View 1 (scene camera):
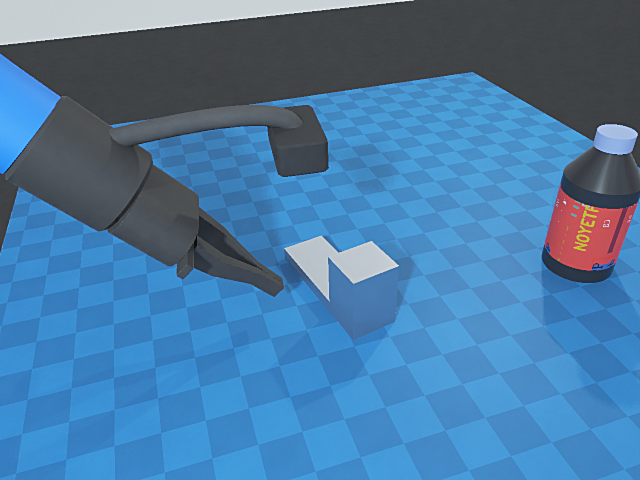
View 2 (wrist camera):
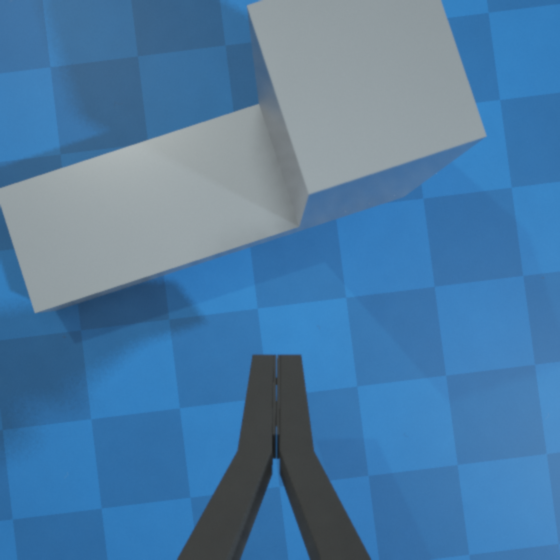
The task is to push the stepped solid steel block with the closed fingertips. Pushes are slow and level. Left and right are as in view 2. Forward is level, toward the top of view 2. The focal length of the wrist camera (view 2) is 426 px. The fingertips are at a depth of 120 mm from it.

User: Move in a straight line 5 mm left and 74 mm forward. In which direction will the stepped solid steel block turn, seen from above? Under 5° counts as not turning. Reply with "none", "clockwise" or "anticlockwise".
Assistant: none
